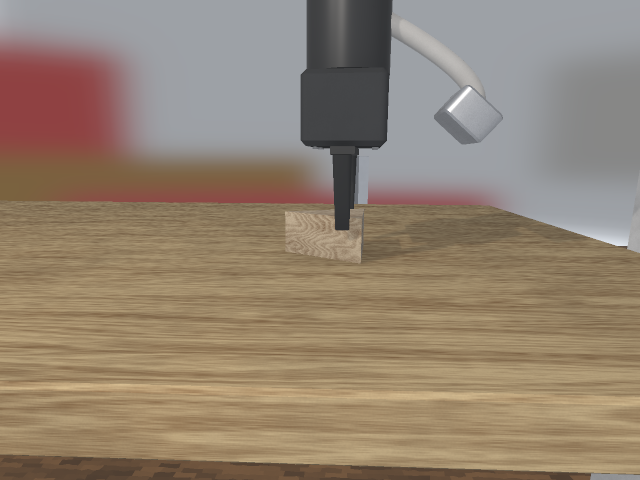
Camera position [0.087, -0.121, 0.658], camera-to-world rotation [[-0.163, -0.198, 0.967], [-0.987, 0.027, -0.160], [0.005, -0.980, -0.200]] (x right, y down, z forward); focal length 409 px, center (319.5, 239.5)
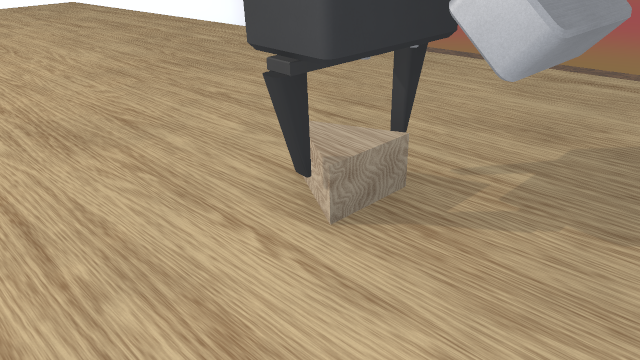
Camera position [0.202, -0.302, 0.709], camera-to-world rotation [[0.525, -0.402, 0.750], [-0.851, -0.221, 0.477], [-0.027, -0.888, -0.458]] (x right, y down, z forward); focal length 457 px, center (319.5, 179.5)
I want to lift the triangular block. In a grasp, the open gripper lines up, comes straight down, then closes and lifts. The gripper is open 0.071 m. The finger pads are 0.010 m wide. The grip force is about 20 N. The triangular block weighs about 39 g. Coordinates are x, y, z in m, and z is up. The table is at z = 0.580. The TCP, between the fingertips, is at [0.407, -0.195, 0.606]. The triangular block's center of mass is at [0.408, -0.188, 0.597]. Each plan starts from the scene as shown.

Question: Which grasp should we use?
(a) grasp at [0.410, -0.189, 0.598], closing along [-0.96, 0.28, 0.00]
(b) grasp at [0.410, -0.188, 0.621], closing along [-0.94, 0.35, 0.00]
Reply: (a)

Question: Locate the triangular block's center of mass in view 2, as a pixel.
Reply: [343, 165]

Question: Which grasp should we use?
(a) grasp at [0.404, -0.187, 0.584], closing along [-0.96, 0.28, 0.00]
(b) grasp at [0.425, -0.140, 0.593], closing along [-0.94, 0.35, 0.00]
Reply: (a)

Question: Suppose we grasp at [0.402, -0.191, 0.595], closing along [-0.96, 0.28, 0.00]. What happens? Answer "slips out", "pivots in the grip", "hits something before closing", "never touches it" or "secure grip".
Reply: secure grip

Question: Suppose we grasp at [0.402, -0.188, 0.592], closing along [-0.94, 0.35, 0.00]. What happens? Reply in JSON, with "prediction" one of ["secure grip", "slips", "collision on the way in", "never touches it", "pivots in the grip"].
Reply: {"prediction": "secure grip"}

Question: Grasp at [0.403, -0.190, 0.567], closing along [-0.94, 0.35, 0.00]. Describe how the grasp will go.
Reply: A finger hits the table on the way in.
